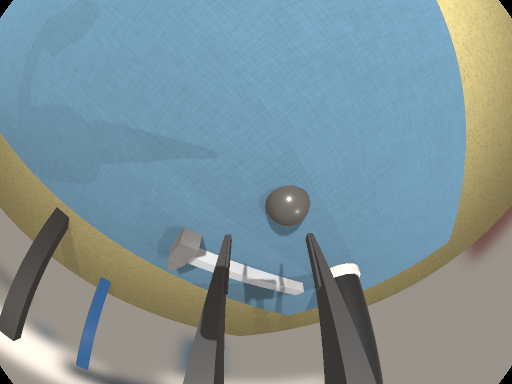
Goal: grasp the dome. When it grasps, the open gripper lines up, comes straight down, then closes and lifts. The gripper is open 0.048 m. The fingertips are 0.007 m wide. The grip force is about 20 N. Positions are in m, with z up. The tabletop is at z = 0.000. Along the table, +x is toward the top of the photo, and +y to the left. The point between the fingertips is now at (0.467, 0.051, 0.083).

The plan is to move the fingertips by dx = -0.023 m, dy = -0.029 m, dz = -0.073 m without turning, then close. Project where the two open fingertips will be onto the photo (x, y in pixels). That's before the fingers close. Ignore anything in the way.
(269, 191) and (315, 191)

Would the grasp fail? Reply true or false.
true

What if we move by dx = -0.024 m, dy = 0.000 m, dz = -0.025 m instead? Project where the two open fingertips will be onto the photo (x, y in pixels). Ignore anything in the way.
(236, 230) and (295, 229)

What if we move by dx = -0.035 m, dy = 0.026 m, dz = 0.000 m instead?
(203, 262) and (264, 263)
